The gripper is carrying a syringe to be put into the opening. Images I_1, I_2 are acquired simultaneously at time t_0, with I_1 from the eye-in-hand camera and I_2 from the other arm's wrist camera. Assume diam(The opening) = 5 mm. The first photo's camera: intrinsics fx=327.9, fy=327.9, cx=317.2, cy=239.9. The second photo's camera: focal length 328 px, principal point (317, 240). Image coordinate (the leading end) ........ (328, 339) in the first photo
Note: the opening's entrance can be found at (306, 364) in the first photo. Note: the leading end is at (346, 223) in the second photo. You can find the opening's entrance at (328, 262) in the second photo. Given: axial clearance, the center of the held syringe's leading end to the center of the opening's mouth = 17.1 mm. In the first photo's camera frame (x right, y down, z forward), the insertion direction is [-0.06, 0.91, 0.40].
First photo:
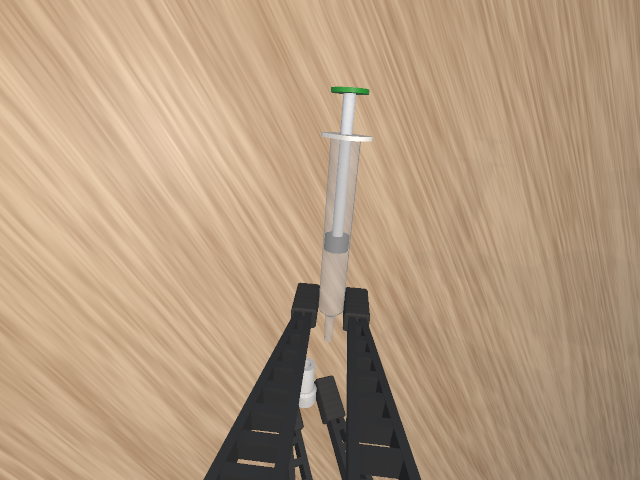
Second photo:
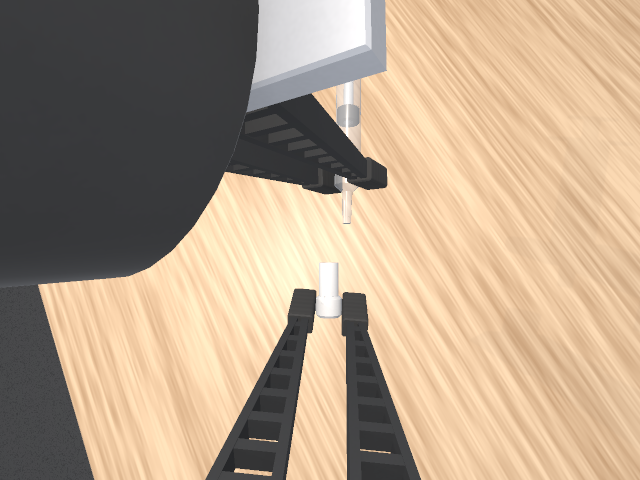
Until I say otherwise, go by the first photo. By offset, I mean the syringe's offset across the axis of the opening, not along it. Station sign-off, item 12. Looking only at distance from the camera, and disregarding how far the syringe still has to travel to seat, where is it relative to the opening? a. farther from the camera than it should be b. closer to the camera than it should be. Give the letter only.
b
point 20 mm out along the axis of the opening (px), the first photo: (308, 331)
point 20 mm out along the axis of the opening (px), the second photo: (328, 218)
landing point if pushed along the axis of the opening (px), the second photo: (346, 262)
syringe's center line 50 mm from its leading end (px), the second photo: (348, 112)
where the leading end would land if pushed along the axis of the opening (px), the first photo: (325, 367)
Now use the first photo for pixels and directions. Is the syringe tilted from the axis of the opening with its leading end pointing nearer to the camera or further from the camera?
nearer
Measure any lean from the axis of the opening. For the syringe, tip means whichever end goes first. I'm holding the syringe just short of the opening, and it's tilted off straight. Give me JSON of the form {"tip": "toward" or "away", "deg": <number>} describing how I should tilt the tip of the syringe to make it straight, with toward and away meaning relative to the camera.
{"tip": "away", "deg": 2.6}
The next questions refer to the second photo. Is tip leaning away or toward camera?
toward
